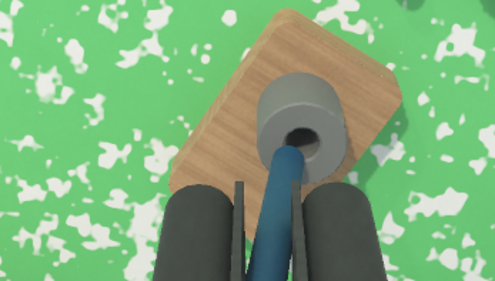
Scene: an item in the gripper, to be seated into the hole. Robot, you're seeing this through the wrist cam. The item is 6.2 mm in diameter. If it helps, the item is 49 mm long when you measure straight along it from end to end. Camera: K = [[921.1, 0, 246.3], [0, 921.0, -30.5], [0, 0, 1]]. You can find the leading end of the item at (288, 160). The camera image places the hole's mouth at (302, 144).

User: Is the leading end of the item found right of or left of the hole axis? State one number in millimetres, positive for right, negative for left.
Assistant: -2.9
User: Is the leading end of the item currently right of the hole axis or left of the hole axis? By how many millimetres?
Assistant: 2.9 mm left
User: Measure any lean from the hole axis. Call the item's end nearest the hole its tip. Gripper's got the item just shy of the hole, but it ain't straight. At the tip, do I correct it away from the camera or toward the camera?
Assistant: Toward
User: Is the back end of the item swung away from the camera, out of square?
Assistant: No
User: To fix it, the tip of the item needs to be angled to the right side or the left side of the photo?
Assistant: It needs to be angled to the left side.
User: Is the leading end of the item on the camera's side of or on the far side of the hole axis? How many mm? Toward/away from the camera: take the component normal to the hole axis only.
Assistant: 2.8 mm to the far side
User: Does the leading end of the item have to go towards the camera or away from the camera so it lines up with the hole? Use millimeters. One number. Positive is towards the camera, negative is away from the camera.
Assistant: 2.8
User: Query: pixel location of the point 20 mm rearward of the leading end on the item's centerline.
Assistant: (279, 211)
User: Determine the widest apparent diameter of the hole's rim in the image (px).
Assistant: 35
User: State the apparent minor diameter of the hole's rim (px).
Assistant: 31
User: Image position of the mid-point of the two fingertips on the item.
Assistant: (268, 242)
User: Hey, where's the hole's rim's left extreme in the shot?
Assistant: (285, 146)
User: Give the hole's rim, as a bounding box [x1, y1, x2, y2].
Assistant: [285, 129, 319, 160]
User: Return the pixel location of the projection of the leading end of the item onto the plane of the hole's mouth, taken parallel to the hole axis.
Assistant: (288, 159)
